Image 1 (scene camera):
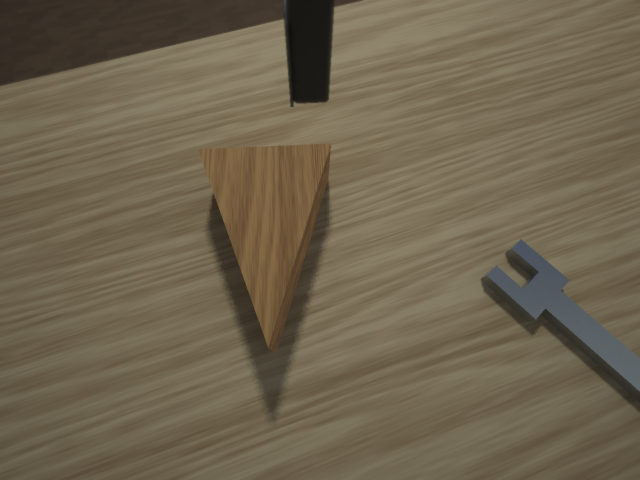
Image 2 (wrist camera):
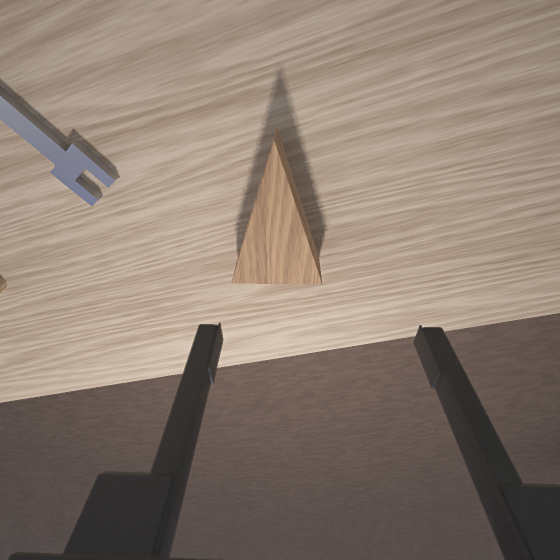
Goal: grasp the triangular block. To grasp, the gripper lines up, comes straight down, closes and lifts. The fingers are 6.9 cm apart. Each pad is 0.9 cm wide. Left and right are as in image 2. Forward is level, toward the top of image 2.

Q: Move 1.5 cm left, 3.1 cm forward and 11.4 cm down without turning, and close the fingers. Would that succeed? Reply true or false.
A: true

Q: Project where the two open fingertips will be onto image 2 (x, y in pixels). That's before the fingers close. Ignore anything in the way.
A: [225, 151] and [344, 150]
